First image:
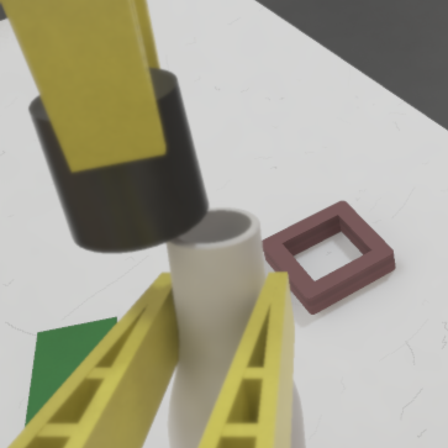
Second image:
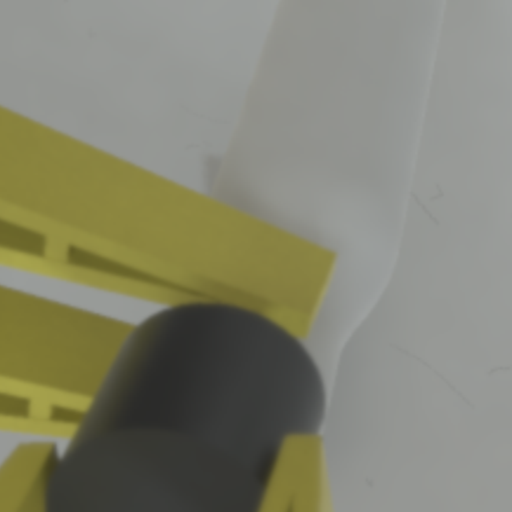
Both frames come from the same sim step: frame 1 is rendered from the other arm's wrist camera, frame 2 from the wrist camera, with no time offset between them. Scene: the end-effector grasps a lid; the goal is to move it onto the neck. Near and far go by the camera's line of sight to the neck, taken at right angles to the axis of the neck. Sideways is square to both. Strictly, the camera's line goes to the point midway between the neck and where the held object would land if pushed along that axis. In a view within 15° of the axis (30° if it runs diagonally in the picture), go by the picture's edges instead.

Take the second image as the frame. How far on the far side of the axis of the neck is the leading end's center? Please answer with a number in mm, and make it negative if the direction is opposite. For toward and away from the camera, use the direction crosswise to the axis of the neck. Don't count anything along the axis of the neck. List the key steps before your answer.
The second image: leading end at (221,390), neck at (244,451)
The first image: leading end at (142,219), neck at (212,226)
Let g be the gap along the axis, d the offset away from the second image's camera, and s the offset to the right in the second image
s ≈ -3.4 mm
In the second image it looks -4.8 mm out along the axis: 0.69 g + 0.73 d + 0.01 s = -4.8
In the first image it looks 2.1 mm out along the axis: 0.9 g - 0.16 d + 0.4 s = 2.1
Solving: g = 2.3 mm, d = -8.7 mm
=> -8.7
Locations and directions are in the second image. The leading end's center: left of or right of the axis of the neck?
Left
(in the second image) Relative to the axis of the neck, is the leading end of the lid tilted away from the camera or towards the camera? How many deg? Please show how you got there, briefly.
Leading end at (221,390)
10 mm back along its center line: (192,456)
If it were straight, that would be at (198,466)
The difference has a component of 7.9 px towards the camera
At about 8.69 px/mm, that's 7.9 / 8.69 = 0.9 mm
Its tail end leans asin(0.9 / 10) = 5° that way, so its leading end points away from the camera
=> Away, 5 degrees
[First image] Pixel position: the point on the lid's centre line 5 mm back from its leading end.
(132,188)
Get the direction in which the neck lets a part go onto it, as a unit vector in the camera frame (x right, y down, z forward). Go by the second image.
[0.00, -0.60, 0.80]
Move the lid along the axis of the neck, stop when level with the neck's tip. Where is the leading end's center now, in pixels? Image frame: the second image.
(225,373)
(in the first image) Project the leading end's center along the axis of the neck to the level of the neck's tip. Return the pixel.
(144,234)
